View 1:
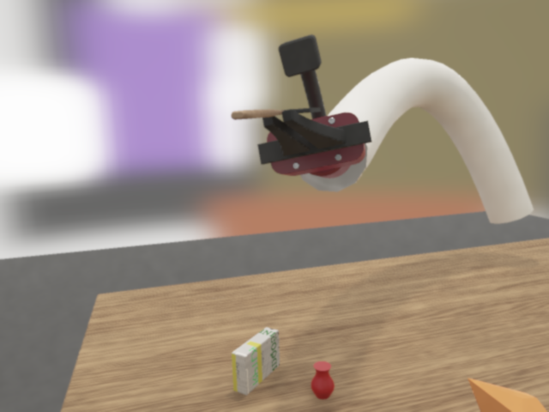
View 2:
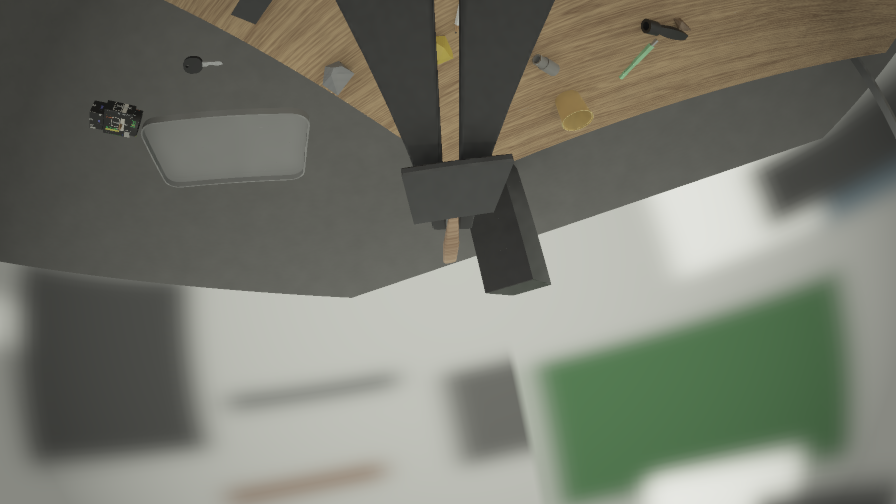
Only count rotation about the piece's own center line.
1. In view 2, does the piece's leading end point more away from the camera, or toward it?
away
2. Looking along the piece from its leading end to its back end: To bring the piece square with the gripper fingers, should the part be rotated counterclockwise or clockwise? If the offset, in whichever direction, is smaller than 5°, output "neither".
counterclockwise
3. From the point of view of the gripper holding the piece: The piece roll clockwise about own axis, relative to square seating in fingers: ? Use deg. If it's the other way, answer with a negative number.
-8
